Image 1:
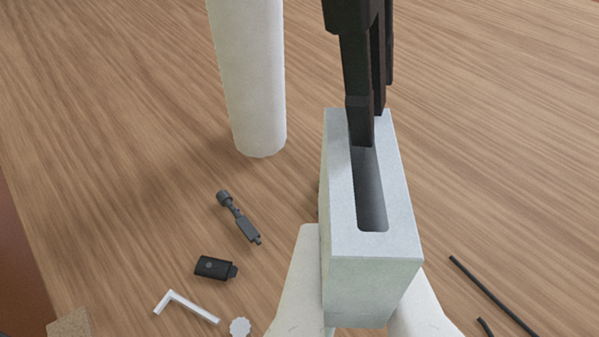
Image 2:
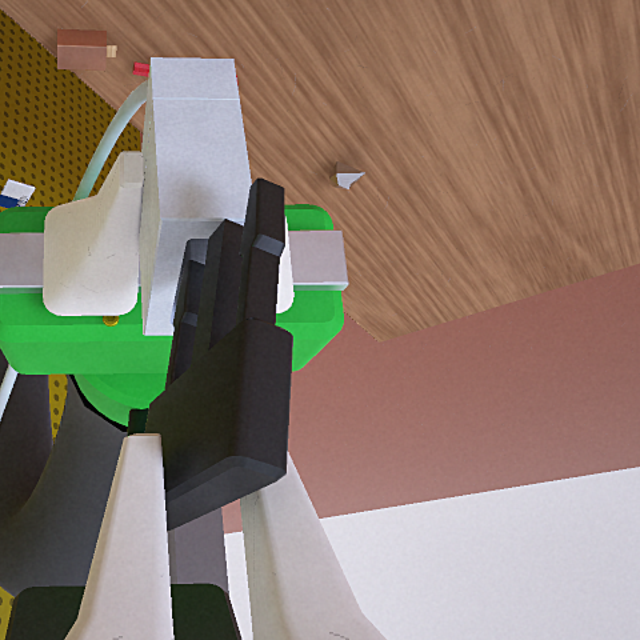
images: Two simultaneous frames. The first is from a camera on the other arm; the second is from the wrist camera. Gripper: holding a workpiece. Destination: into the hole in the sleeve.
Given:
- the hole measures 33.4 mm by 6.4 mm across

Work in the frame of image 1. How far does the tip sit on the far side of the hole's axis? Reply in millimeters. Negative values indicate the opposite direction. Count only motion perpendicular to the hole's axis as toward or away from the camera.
20.6

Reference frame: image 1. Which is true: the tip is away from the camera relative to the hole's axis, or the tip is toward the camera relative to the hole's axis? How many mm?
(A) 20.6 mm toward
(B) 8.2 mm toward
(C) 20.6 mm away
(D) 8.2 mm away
C

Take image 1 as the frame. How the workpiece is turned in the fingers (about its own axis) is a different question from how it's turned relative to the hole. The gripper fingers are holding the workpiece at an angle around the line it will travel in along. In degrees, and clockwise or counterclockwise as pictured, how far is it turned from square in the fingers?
20 degrees, clockwise

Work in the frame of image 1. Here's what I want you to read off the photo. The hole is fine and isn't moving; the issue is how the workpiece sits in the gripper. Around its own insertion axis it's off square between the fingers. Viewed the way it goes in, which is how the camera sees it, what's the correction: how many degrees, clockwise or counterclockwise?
20 degrees counterclockwise

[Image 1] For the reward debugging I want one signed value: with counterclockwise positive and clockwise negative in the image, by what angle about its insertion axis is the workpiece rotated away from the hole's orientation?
-18°

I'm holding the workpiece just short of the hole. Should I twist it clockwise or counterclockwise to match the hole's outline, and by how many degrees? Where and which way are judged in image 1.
Counterclockwise, 18 degrees.

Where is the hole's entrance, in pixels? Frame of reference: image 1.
[365, 168]

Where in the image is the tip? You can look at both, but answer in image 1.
[373, 109]

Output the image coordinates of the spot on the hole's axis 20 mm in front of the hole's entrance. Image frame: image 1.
[381, 97]

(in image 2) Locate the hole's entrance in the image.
[192, 285]

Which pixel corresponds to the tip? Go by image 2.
[229, 231]

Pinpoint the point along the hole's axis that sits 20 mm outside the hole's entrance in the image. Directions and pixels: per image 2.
[199, 372]

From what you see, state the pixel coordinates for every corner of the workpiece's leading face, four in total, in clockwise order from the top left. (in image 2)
[258, 176], [286, 188], [206, 276], [182, 267]

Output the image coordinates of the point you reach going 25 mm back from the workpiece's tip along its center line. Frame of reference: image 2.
[216, 347]

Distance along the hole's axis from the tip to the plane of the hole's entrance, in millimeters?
0.9 mm

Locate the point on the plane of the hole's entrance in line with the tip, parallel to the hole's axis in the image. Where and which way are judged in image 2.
[229, 227]

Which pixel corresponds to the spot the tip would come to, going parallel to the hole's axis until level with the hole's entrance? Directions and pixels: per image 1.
[373, 112]

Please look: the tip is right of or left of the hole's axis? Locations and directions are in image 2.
right
